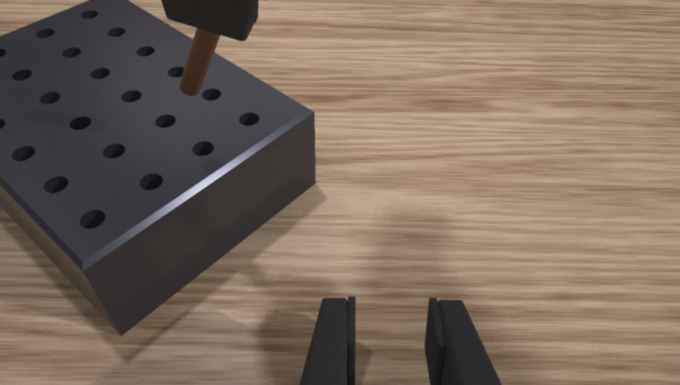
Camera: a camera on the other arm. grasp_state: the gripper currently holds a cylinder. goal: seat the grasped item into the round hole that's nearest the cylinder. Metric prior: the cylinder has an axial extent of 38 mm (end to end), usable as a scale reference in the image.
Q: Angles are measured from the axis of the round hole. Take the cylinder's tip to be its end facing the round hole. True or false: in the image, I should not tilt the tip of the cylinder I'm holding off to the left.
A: True
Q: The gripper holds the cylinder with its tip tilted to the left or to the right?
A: The tip is tilted to the left.
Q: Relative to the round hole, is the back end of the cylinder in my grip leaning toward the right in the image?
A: Yes
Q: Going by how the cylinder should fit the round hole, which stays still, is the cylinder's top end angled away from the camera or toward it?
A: The top end is angled 23 degrees toward the camera.
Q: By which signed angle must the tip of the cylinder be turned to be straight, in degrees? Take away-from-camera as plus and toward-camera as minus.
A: -23°
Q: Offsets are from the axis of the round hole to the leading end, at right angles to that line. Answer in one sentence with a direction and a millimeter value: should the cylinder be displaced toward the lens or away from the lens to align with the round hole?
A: It should be displaced 1 mm away from the lens.
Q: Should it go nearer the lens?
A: No
